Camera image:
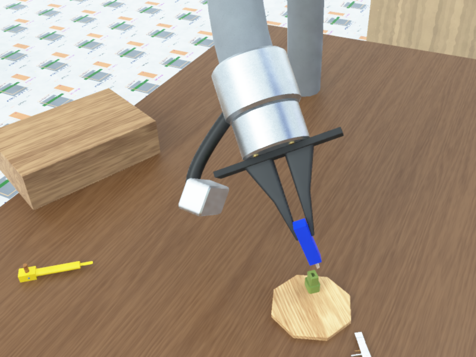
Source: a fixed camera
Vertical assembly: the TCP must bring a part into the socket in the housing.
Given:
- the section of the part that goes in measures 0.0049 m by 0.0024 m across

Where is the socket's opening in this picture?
(313, 274)
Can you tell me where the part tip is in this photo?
(318, 266)
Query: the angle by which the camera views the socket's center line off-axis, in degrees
43°
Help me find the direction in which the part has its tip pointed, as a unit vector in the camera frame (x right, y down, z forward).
[0.38, 0.80, 0.47]
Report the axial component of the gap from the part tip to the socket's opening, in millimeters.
15 mm
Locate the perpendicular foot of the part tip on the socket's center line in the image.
(313, 263)
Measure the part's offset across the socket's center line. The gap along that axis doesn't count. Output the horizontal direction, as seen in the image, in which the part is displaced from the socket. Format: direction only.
right
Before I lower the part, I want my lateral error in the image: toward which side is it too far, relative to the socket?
The right.
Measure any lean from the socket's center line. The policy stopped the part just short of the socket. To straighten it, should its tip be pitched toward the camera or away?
Its tip should be pitched away from the camera.
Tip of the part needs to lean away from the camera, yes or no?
Yes
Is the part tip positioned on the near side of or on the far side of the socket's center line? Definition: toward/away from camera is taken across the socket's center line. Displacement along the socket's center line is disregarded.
Near side
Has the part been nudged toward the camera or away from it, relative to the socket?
Toward it
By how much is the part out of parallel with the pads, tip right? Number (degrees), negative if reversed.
0
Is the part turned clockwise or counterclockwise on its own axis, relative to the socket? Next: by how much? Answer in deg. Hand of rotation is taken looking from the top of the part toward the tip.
Unclear from this view: somewhere between 29° clockwise and 32° counterclockwise. I'd look again from closer, or from another side.
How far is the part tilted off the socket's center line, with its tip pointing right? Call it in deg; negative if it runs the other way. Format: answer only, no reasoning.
22
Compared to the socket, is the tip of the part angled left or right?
Right.
